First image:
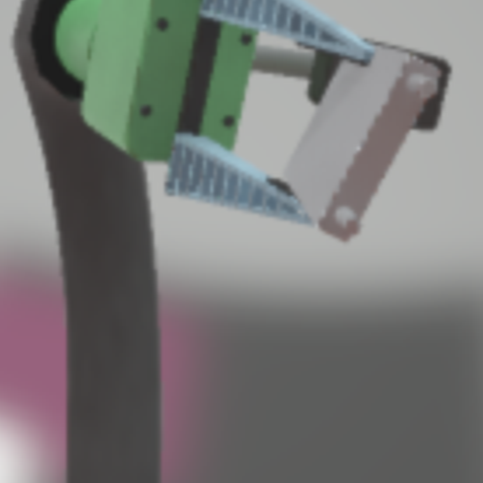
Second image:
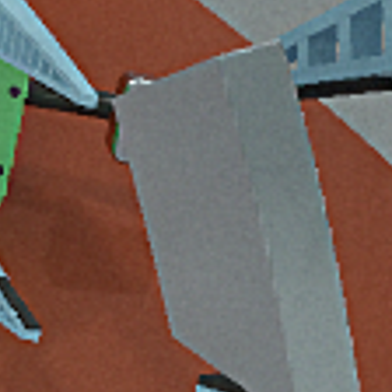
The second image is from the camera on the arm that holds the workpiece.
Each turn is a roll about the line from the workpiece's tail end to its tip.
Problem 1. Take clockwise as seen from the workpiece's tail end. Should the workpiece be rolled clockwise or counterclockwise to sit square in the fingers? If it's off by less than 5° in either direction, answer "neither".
clockwise
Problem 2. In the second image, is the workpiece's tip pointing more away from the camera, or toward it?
away
